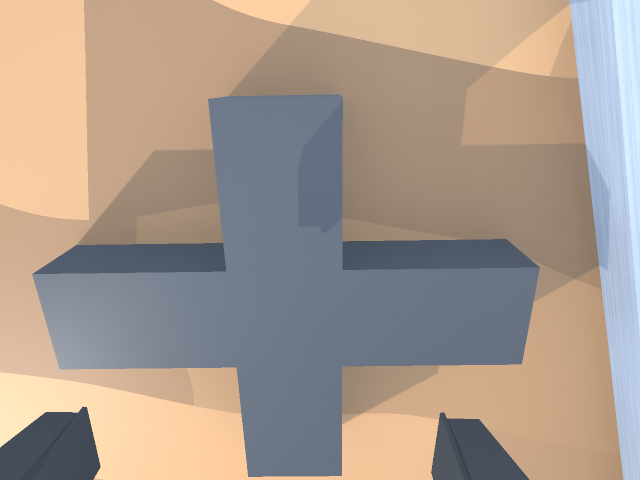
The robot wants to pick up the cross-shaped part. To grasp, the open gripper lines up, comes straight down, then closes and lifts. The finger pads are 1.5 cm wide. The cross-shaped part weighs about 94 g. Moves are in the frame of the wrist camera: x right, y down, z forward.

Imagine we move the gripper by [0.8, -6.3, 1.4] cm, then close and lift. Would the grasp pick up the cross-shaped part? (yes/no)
yes

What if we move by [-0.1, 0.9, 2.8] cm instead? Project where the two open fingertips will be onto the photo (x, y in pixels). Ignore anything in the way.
[146, 420] and [399, 424]
